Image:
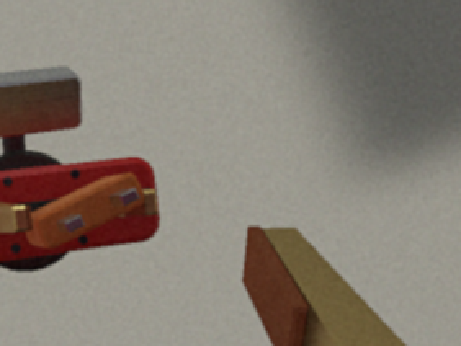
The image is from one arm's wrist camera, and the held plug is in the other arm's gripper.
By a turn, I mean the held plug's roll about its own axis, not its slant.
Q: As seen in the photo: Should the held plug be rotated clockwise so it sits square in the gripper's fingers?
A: yes
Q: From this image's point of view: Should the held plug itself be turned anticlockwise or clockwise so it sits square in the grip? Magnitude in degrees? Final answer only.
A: 19 degrees clockwise
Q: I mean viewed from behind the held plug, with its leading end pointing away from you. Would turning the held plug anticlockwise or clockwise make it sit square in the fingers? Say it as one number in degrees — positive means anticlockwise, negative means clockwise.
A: 19
